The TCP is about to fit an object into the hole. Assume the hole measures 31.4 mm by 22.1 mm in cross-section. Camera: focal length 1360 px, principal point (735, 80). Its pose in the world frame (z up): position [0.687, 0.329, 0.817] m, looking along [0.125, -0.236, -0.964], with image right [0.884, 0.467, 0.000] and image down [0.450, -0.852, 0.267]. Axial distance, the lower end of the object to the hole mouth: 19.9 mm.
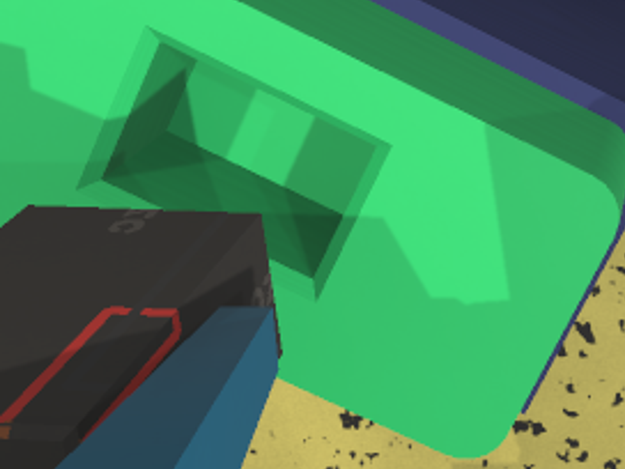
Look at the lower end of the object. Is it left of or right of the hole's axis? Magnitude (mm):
2.4 mm left

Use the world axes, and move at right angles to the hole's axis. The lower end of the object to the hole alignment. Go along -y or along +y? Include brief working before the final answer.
Move right ≈ 2.4 mm, along [0.88, 0.47, 0.00]
Move down in the image ≈ -7.1 mm, along [0.47, -0.88, 0.00]
y: 2.4 × 0.47 + -7.1 × -0.88 = 7.4 mm
Answer: +y

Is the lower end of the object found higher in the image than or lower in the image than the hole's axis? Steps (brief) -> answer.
Leading end at (161, 276), hole at (233, 168)
Gap along the axis ≈ 19.9 mm
Pushed straight in, it lands at (220, 217)
Its miss has a component of 49.5 px down in the image
Scale that way ≈ 6.98 px/mm
Offset = 49.5 / 6.98 = 7.1 mm
Answer: Lower

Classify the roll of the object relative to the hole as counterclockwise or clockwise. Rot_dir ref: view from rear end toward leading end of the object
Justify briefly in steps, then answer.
Across its leading end, its midline runs from (55, 272) to (267, 280)
Matched to the hole, that would run from (58, 227) to (262, 324)
So it's rolled about 28° counterclockwise
Answer: Counterclockwise

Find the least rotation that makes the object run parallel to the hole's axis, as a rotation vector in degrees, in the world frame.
[-8, 1, 0]

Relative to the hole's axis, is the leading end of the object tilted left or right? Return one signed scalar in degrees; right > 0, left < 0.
5

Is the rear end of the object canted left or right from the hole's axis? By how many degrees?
5° left

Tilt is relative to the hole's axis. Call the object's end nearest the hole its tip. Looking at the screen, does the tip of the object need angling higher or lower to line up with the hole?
Lower

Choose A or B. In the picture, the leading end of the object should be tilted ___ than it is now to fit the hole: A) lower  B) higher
A

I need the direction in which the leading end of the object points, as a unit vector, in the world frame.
[0.02, 0.14, -0.99]

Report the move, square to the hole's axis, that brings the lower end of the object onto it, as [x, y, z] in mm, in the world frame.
[-1.2, 7.4, 0.0]
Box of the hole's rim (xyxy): [94, 44, 373, 285]
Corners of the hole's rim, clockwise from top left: (153, 44), (373, 150), (308, 285), (94, 184)
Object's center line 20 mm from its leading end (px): (74, 370)
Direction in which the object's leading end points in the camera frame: [0.08, -0.38, 0.92]
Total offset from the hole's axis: 7.5 mm
